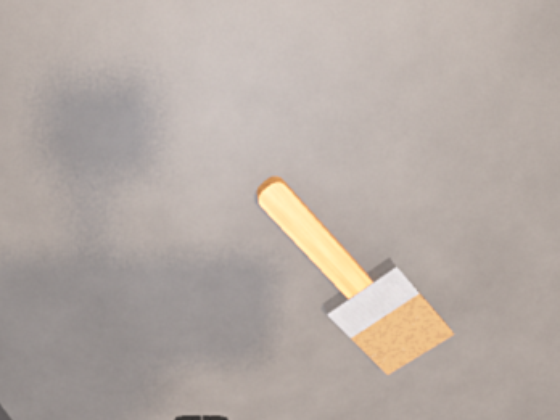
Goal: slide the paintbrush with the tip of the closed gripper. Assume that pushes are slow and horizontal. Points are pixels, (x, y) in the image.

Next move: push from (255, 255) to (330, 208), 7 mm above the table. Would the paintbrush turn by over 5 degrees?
Yes.
